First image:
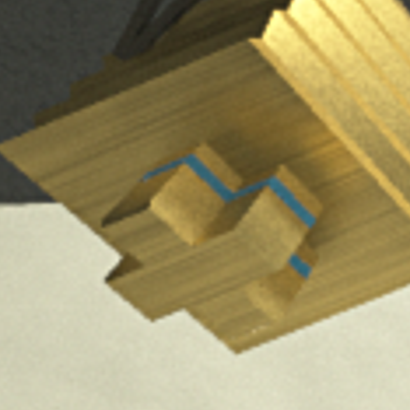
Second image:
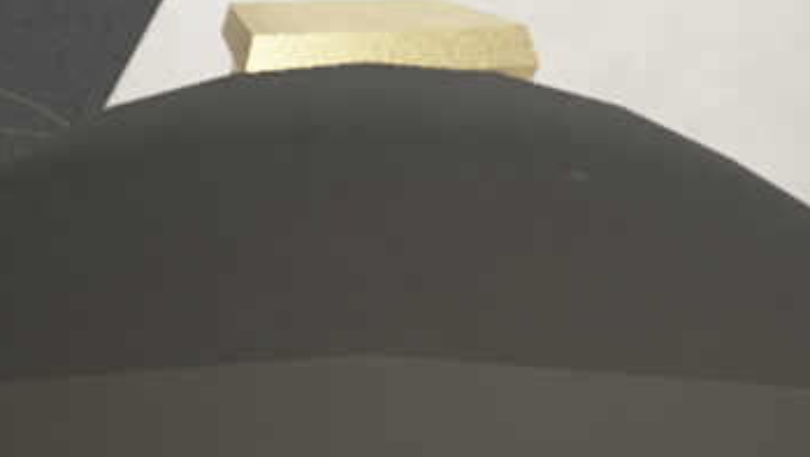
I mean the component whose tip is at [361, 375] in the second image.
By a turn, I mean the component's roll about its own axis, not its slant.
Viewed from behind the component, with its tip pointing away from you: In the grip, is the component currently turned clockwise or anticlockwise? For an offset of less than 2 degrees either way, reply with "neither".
Anticlockwise

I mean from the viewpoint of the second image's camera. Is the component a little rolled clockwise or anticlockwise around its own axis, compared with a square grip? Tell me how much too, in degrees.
Anticlockwise, 15 degrees

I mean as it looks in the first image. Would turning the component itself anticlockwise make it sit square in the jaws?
Yes

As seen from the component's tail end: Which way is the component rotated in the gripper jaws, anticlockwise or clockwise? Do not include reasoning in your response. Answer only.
Anticlockwise
